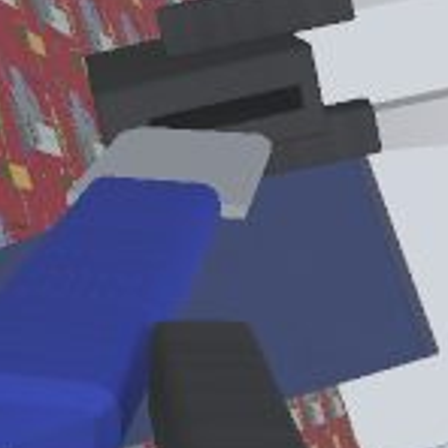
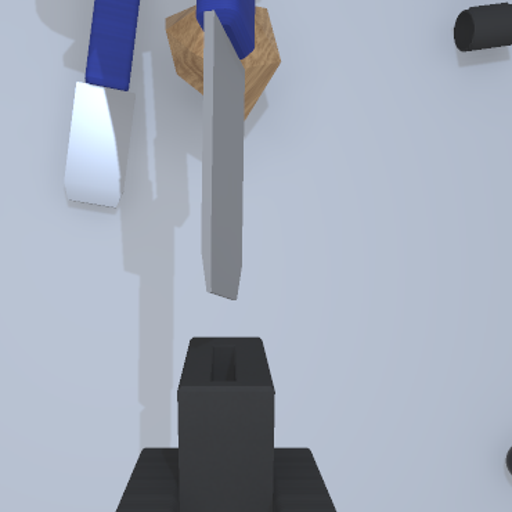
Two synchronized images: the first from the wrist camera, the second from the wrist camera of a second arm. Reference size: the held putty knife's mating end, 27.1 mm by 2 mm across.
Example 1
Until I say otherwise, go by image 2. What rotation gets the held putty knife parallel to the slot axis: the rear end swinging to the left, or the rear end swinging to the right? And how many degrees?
left, 0.9°
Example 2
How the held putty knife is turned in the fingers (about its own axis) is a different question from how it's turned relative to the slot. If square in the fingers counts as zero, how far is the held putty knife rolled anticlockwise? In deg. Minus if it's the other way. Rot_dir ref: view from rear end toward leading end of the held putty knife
+0.3
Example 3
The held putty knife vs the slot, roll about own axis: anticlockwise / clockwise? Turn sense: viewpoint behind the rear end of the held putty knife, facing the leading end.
clockwise
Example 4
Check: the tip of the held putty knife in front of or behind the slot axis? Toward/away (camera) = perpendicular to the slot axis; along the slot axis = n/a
behind
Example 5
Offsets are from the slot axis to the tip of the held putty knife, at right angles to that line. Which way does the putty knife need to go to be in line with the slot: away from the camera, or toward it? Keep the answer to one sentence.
It needs to go toward the camera.
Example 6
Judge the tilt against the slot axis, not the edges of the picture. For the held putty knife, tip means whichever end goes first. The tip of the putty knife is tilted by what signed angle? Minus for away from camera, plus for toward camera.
+13.5°
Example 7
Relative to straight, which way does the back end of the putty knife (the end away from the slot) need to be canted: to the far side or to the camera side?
Camera side
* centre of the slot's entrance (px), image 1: [226, 113]
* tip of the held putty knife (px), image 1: [201, 133]
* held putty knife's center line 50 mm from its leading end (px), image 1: [158, 199]
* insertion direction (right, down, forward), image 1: [0.03, -0.16, 0.99]
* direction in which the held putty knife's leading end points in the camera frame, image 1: [0.26, -0.19, 0.95]
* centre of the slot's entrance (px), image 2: [223, 361]
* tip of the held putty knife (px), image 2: [222, 296]
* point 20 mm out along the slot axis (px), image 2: [223, 266]
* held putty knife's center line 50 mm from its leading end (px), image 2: [226, 61]
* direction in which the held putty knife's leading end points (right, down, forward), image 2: [-0.01, 1.00, 0.03]
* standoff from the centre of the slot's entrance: 13 mm
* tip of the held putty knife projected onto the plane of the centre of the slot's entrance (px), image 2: [222, 354]
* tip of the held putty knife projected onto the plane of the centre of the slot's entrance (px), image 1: [194, 122]
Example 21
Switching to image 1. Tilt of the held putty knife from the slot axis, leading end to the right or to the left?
right
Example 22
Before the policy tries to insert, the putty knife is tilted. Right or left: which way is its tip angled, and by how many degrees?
Right, 13.3 degrees
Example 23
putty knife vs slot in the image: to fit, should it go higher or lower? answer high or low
high
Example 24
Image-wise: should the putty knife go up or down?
Up
